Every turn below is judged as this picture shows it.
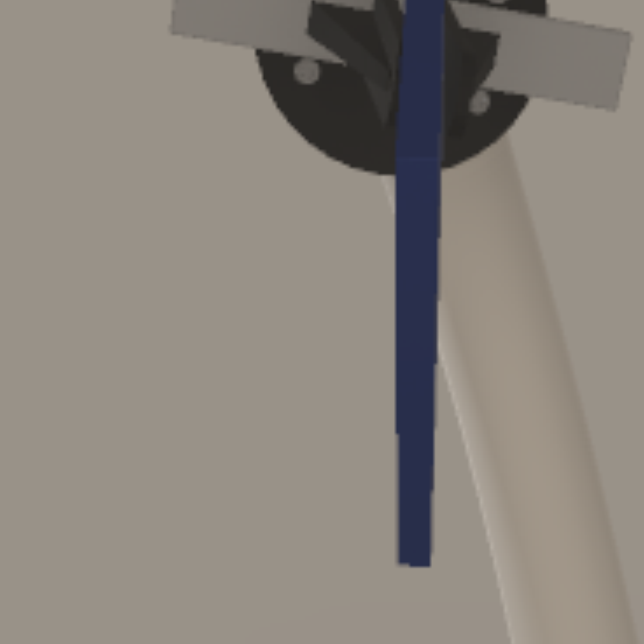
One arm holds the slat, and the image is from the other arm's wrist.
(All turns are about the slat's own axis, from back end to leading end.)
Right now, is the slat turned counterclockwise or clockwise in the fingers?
counterclockwise
